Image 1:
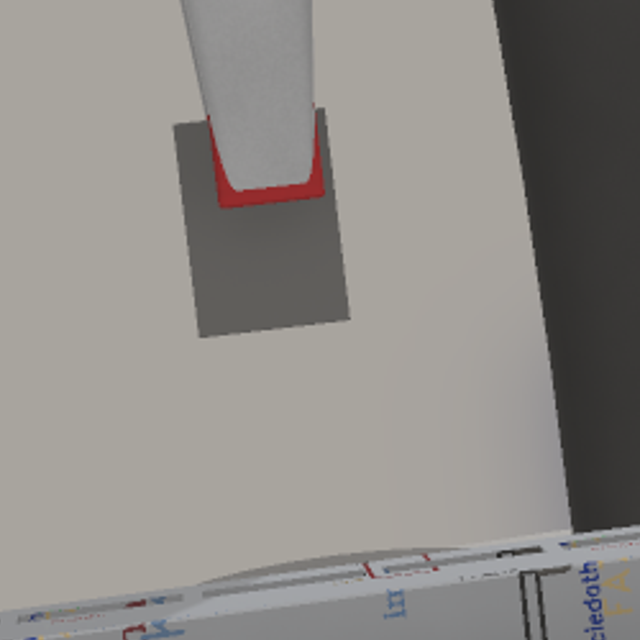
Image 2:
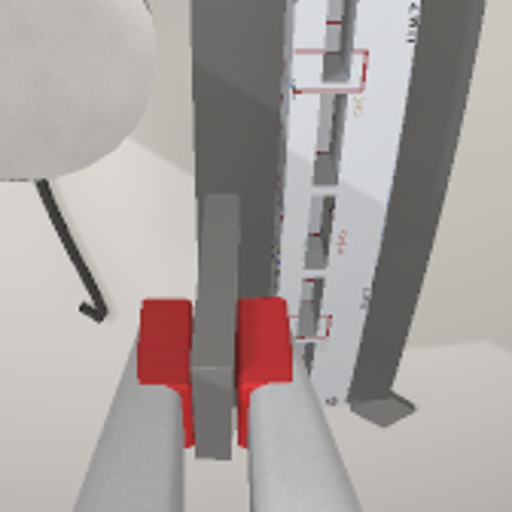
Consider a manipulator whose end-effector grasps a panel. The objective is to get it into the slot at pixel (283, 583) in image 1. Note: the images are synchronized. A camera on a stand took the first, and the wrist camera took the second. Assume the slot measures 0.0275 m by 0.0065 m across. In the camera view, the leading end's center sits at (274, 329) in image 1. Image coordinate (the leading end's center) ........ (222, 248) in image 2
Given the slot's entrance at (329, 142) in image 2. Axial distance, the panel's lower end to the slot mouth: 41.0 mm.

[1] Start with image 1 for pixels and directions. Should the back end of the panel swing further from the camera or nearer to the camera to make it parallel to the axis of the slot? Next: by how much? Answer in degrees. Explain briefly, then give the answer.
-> If it were straight, the panel would be seen about 87° from end-on
It's seen about 90° from end-on
Its back end leans 90 - 87 = 3° further from the camera, so its leading end points nearer to the camera
Final answer: 3 degrees nearer
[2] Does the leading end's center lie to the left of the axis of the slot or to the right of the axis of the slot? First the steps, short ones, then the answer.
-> Leading end at (274, 329), slot at (283, 583)
Gap along the axis ≈ 41.0 mm
Pushed straight in, it lands at (301, 554)
Its miss has a component of 21.3 px to the right
Scale that way ≈ 5.75 px/mm
Offset = 21.3 / 5.75 = 3.7 mm
Final answer: Right
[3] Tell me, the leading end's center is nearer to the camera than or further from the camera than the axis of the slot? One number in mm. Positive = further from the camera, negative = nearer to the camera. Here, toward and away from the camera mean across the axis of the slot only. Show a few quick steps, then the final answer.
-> Image 1: leading end at (274, 329), slot at (283, 583)
Image 2: leading end at (222, 248), slot at (329, 142)
Let g be the gap along the axis, d the offset away from image 1's camera, and s the offset to the right in image 1
s ≈ 3.7 mm
In image 1 it looks 45.1 mm out along the axis: 0.98 g + 0.18 d = 45.1
In image 2 it looks -24.1 mm across the axis (right is positive): -0.95 d + 0.32 s = -24.1
Solving: g = 41.1 mm, d = 26.6 mm
Final answer: 26.6
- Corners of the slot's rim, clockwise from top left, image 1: (201, 591), (363, 569), (366, 576), (202, 598)
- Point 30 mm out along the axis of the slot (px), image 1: (262, 406)
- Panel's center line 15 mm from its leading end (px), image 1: (264, 245)
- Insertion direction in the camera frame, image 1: [0.12, 0.99, 0.10]
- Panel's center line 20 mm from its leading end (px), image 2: (217, 329)
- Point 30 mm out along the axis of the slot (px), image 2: (349, 225)
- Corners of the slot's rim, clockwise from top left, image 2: (320, 94), (348, 94), (337, 186), (312, 186)
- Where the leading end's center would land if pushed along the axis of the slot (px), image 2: (219, 127)
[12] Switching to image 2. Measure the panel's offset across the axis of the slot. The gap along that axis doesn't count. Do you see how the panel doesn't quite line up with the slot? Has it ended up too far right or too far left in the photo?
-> It's ended up too far left.
